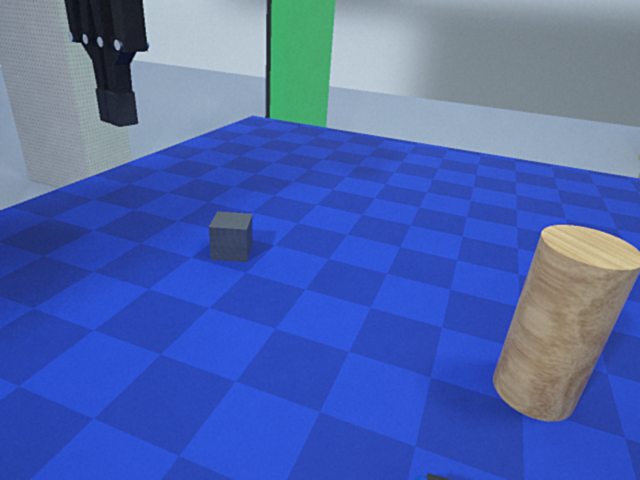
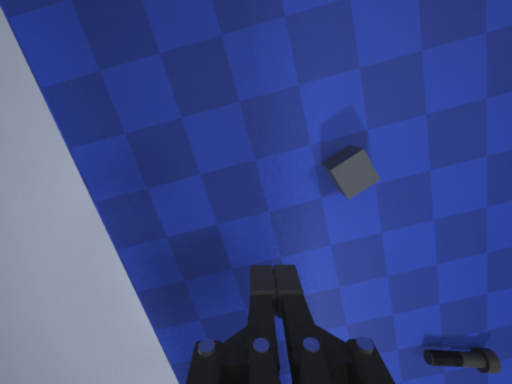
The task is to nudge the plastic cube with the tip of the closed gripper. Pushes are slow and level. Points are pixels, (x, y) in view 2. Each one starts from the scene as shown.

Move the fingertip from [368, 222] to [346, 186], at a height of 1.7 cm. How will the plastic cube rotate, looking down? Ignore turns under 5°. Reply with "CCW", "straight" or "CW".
CW

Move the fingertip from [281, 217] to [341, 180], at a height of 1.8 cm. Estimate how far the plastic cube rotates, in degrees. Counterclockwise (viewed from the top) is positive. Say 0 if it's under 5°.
0
